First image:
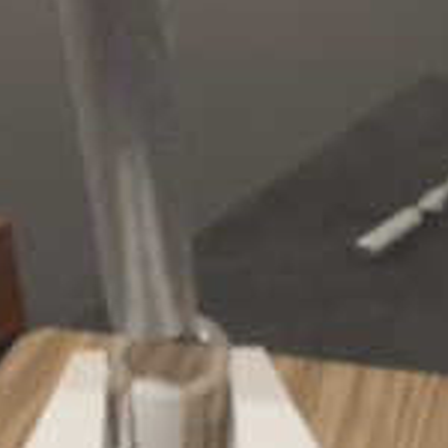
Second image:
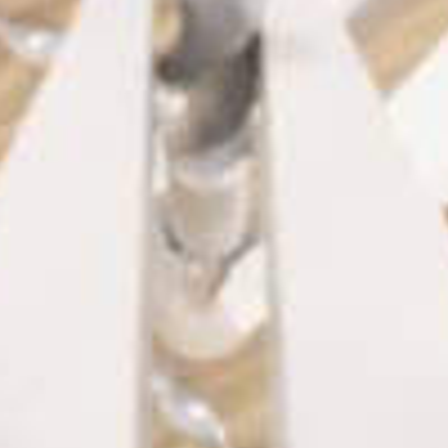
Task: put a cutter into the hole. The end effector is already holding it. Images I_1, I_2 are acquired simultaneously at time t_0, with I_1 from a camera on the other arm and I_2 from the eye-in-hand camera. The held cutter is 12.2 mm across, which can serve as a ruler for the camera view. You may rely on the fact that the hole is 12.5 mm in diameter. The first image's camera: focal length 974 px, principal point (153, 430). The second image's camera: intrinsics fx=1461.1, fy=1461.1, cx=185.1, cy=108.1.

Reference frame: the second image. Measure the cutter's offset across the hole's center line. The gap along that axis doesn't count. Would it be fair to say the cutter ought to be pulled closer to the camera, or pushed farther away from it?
pushed
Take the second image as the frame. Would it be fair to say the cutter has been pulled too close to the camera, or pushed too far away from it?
pulled
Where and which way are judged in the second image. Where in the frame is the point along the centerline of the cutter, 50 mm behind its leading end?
(207, 145)
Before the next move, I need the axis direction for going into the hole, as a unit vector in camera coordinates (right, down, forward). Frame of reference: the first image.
[0.02, 0.66, 0.76]
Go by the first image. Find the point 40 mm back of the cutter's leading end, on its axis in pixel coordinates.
(119, 41)
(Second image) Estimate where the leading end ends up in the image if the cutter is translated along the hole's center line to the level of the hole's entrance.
(208, 232)
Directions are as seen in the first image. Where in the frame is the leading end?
(154, 321)
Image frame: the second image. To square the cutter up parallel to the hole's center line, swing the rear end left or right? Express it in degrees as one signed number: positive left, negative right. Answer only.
0
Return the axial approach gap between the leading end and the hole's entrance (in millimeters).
5.6 mm
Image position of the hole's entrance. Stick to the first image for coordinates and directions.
(168, 352)
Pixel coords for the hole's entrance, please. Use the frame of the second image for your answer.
(202, 222)
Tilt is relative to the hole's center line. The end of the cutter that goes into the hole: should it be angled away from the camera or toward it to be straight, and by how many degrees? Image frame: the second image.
Toward the camera, 7°
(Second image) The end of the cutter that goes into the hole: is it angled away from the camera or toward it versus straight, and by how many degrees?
Away from the camera, 7°
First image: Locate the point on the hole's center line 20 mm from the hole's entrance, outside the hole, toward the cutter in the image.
(167, 242)
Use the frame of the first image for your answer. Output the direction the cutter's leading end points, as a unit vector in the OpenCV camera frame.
[0.10, 0.72, 0.69]
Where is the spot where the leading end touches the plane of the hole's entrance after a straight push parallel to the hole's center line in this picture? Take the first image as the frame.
(155, 349)
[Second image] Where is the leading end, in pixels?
(208, 222)
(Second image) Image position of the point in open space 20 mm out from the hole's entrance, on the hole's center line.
(202, 182)
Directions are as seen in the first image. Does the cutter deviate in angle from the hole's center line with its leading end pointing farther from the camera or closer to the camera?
closer
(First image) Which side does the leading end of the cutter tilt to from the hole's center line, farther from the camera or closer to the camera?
closer
